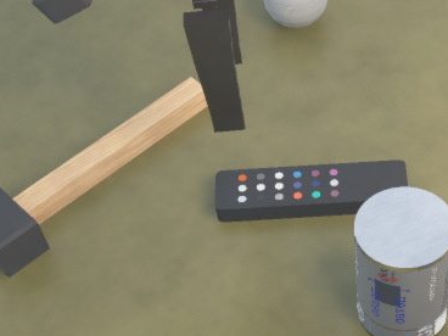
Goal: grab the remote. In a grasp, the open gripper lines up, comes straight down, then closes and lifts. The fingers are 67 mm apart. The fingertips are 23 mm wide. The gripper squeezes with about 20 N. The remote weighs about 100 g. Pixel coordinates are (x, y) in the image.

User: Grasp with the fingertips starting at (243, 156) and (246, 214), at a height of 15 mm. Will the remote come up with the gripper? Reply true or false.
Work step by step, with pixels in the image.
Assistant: Way in: clear.
The fingers overlap it by 3 mm from their tips.
Width at the pads: 46 mm
Once gripped, the pads press on it about 5° from head-on.
Weight: about 100 g
Center of mass: (311, 190), 58 mm horizontally from the middle of where it's gripped
The pads can hold that.
Answer: true
